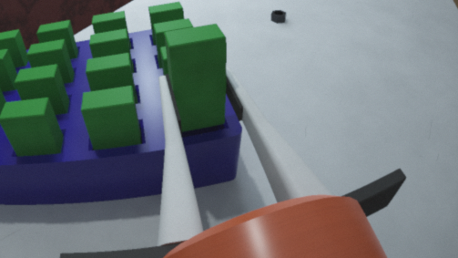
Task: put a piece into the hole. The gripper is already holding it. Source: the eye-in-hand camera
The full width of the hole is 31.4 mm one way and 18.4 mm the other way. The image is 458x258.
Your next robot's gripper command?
It's lined up and straight, so push it straight in.
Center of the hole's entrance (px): [197, 121]
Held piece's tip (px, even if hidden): [198, 119]
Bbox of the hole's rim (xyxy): [171, 107, 225, 136]
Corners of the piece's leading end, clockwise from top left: [173, 115], [216, 107], [223, 123], [177, 132]
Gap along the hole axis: 1.9 mm
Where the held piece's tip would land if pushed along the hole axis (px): [198, 122]
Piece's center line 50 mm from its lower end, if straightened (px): [195, 51]
